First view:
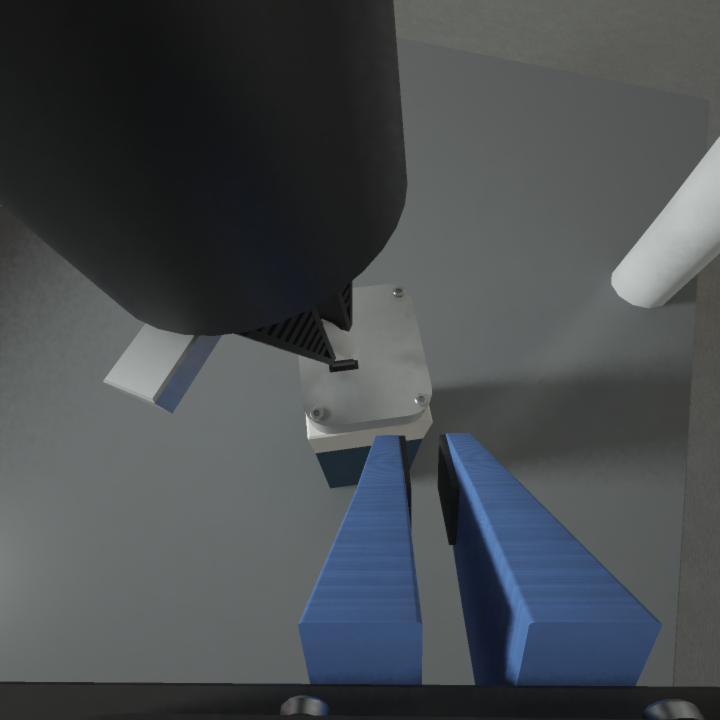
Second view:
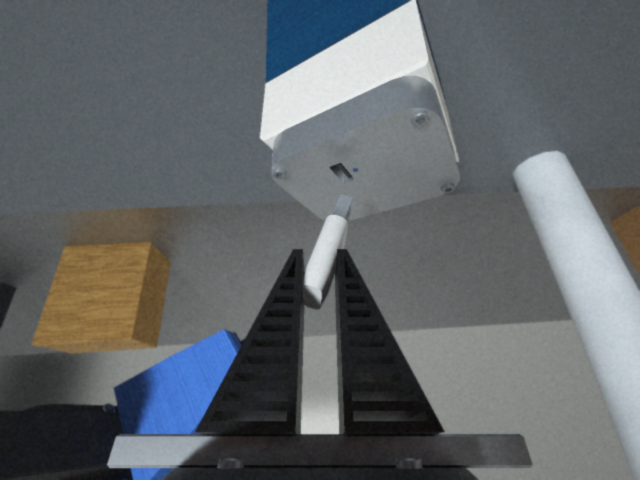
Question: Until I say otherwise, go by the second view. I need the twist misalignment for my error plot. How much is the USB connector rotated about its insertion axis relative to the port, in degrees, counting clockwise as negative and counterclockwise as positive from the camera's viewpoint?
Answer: -31°

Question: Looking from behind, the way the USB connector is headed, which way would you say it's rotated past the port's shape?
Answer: Clockwise.

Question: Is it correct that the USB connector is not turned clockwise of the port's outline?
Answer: No

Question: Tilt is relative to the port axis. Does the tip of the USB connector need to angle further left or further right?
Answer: Further left

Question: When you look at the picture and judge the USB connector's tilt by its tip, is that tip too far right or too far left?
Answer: The tip is too far right.

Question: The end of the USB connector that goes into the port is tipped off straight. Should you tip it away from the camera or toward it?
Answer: toward

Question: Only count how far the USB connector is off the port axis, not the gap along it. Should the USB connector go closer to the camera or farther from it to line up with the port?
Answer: Closer

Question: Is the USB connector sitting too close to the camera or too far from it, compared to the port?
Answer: Too far
